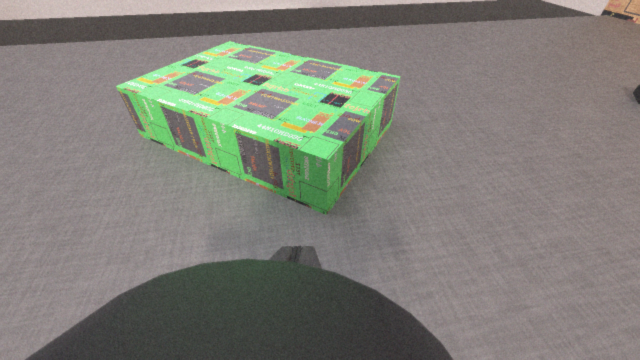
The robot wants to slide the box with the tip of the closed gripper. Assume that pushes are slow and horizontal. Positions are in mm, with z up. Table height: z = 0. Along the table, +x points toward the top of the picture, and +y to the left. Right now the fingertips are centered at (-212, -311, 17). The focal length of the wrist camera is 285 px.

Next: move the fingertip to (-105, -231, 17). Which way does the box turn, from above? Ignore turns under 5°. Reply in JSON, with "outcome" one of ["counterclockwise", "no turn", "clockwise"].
{"outcome": "clockwise"}

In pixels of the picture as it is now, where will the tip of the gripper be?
(207, 141)

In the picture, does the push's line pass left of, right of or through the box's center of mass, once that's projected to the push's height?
Left of it

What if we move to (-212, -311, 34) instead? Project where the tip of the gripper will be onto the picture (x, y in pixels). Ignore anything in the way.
(296, 235)

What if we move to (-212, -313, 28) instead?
(300, 243)
